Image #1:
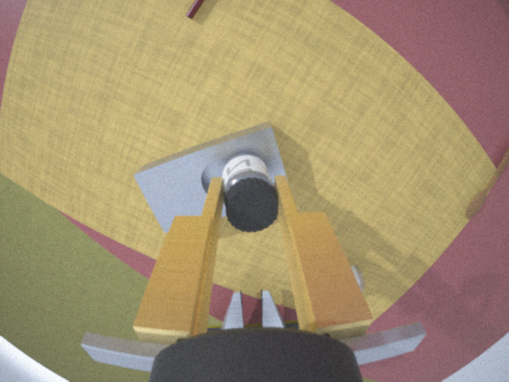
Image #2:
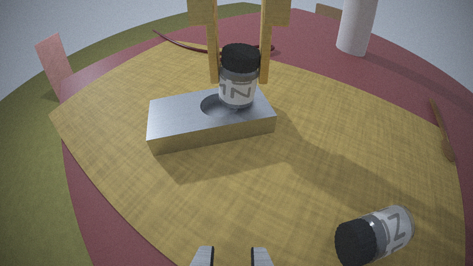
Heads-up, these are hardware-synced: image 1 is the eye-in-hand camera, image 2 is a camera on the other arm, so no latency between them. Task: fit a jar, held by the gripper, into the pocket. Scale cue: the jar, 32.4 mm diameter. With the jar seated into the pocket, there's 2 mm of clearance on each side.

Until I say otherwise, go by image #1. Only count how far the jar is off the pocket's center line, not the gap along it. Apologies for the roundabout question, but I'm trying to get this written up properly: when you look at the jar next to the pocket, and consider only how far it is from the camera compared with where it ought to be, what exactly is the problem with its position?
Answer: It's too close to the camera
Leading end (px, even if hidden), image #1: [244, 173]
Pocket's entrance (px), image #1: [225, 181]
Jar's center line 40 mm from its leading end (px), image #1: [251, 202]
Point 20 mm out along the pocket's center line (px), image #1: [223, 193]
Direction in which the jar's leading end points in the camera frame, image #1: [-0.13, -0.50, 0.86]
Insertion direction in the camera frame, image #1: [-0.03, -0.45, 0.89]
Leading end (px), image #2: [236, 98]
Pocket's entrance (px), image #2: [219, 104]
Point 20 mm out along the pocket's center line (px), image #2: [218, 85]
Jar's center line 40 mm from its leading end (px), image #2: [240, 60]
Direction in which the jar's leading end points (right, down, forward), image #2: [-0.09, 0.65, 0.75]
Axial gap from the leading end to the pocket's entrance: 1.8 mm
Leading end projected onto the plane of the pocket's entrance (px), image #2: [236, 99]
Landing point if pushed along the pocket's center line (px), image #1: [244, 172]
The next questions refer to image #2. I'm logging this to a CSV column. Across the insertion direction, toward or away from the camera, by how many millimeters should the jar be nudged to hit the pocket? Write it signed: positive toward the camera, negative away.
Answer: 5.5
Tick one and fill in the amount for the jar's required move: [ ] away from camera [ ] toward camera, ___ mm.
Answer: Toward camera, 5.5 mm
